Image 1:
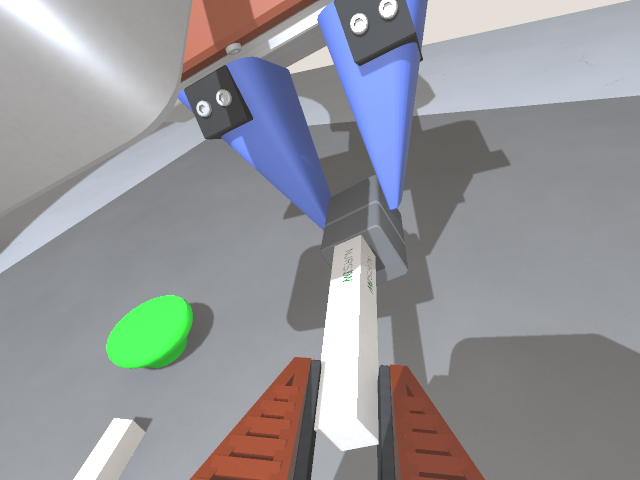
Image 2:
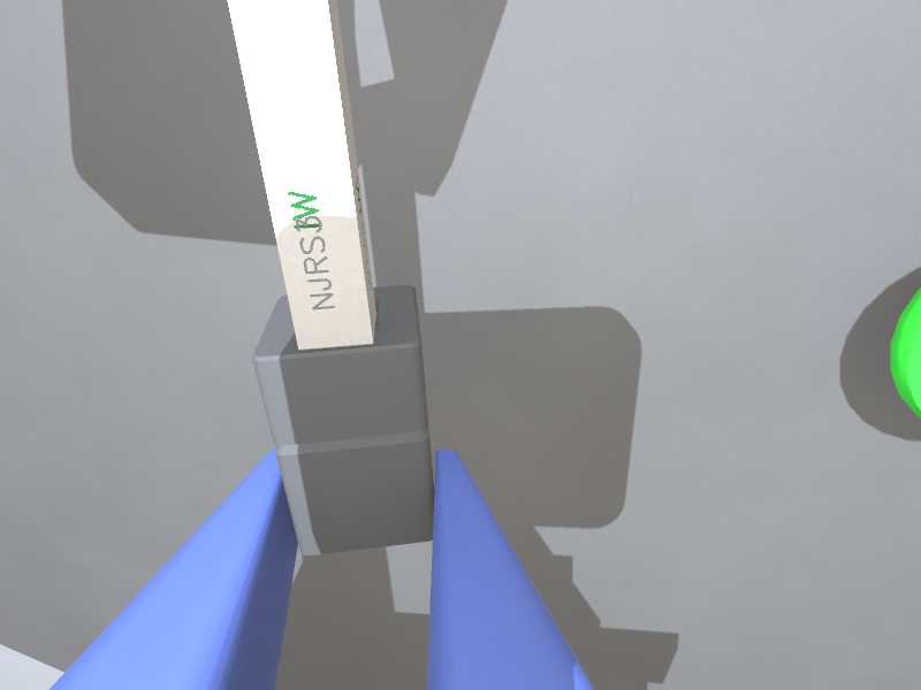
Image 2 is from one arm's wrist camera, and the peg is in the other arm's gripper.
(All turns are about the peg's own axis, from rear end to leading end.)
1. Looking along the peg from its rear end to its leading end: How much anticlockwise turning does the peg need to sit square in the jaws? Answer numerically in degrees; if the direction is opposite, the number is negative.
-31

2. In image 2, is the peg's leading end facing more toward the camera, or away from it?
Away
